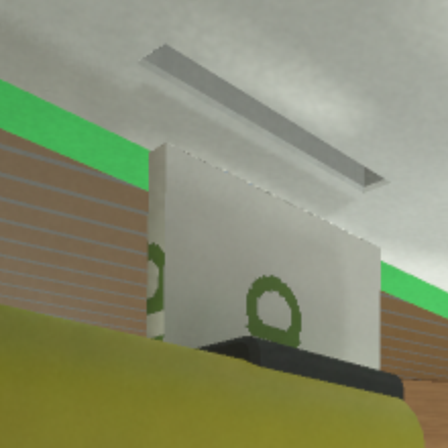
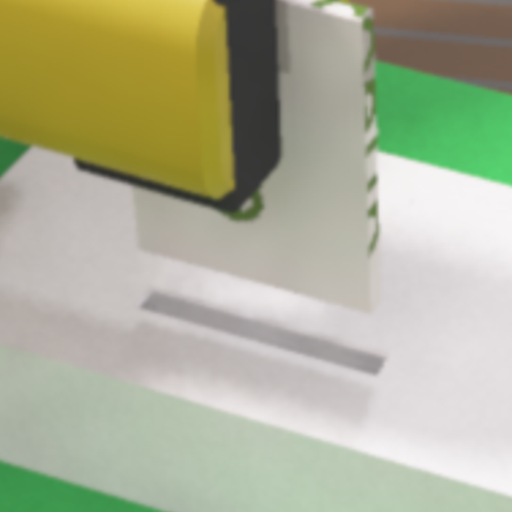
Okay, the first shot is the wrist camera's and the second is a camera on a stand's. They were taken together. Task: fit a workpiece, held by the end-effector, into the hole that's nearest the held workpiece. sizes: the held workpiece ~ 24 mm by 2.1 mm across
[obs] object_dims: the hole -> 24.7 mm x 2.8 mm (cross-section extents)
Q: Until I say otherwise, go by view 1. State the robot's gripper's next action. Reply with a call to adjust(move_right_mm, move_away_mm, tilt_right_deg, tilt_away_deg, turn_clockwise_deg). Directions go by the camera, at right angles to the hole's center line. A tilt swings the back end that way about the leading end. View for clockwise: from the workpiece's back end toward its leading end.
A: adjust(0.0, 0.1, 0, 0, 0)
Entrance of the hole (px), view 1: (281, 131)
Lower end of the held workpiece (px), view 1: (281, 204)
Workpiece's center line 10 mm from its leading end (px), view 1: (279, 322)
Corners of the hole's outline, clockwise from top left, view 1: (143, 63), (165, 47), (386, 182), (364, 190)
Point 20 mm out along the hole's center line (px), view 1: (278, 367)
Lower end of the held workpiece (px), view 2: (258, 276)
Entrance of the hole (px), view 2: (262, 329)
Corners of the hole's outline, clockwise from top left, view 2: (153, 288), (387, 355), (374, 372), (138, 305)
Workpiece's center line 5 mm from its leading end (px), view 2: (256, 233)
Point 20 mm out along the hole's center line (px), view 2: (251, 156)
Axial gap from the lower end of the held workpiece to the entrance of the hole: 6 mm
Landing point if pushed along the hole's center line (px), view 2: (262, 329)
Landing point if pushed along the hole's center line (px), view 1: (281, 130)
